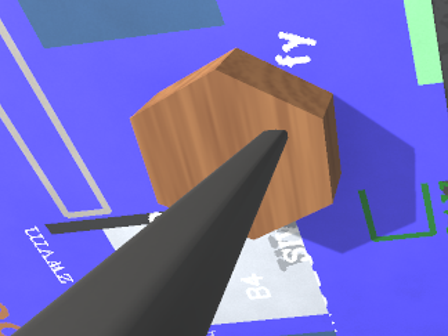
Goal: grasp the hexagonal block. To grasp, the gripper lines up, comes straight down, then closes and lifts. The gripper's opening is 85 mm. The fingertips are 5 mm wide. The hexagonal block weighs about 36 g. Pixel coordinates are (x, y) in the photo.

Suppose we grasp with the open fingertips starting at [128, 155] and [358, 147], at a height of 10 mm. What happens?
It's held firmly, and lifts cleanly.
